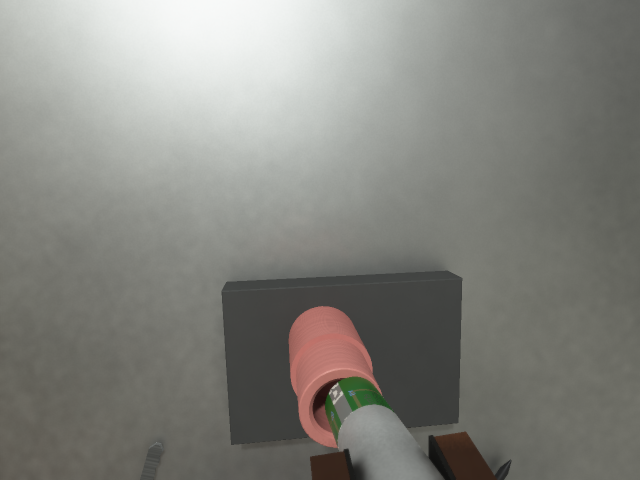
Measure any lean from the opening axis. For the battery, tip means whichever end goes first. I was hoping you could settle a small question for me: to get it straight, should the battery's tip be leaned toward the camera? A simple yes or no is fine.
Yes

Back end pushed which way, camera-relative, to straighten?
Away from the camera.

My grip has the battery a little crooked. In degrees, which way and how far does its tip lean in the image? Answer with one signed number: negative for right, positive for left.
5°

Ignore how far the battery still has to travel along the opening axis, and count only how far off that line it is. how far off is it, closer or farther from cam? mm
closer, 1.1 mm

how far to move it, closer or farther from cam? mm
farther, 1.1 mm

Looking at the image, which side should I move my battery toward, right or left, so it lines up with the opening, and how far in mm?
Left, 3.8 mm

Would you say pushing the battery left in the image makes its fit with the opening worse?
No
